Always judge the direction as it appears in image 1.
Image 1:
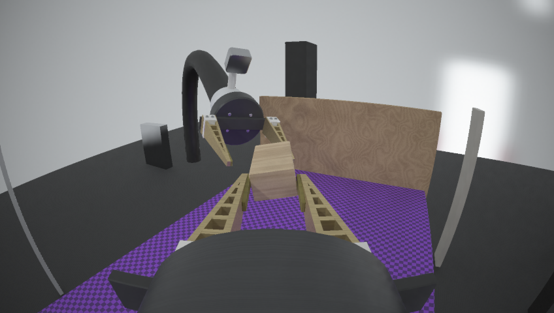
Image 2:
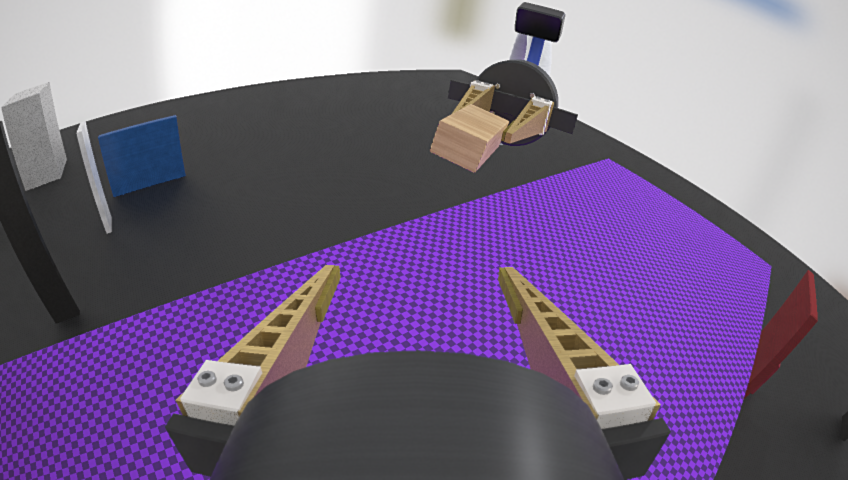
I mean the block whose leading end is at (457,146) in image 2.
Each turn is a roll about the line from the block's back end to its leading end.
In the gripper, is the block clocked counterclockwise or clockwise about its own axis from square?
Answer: counterclockwise
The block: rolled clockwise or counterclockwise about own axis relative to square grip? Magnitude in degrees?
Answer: 9 degrees counterclockwise
